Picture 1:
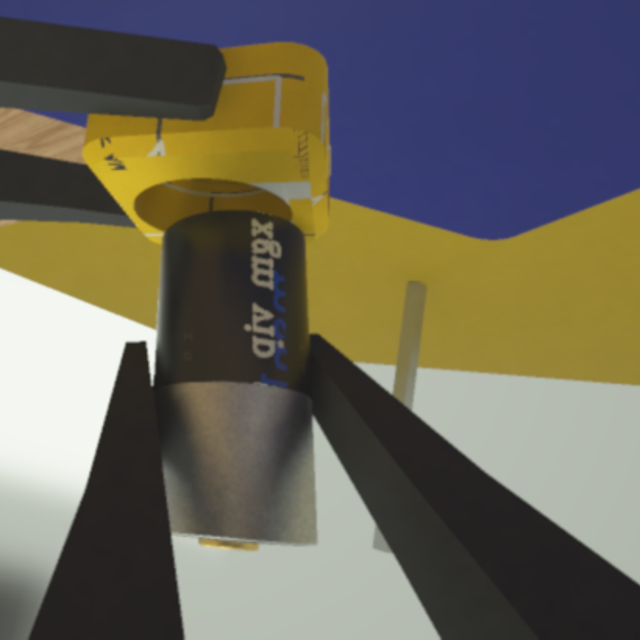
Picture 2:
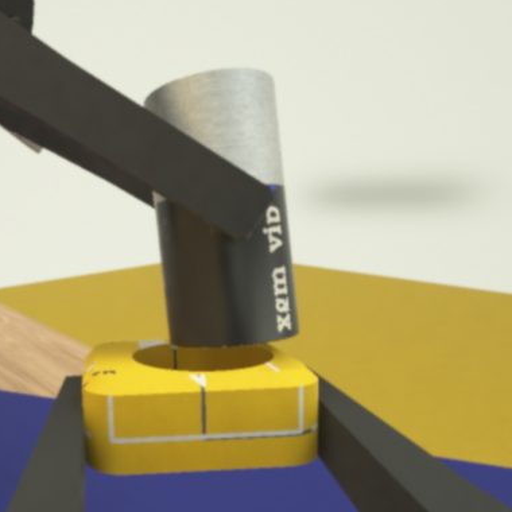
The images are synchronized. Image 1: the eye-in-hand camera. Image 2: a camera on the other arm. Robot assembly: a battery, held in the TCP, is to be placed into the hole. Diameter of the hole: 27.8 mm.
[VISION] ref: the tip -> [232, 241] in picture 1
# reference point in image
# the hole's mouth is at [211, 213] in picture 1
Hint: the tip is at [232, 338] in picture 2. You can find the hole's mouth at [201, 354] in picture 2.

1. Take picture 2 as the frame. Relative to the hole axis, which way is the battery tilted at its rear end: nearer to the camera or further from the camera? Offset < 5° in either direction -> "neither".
neither
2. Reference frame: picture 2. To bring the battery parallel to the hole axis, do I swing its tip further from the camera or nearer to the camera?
further
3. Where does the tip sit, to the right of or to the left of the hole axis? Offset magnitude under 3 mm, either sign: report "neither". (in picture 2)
right
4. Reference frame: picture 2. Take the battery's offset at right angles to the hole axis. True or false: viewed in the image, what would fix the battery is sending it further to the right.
False
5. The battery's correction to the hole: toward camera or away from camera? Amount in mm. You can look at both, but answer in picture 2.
Toward camera, 4.3 mm.
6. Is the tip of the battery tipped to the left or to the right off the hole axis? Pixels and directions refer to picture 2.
right
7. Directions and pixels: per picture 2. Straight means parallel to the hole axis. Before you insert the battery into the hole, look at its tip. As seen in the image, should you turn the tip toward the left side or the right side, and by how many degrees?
The left side, 5 degrees
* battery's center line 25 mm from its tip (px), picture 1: [230, 375]
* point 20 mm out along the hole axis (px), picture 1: [201, 324]
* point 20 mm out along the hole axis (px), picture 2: [198, 254]
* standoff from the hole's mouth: 2.5 mm
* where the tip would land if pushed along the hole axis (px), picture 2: [233, 350]
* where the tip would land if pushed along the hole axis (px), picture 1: [233, 229]
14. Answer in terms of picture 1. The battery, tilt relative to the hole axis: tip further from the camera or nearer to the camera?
further
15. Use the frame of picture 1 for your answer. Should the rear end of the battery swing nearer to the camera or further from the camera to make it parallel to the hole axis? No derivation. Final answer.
further
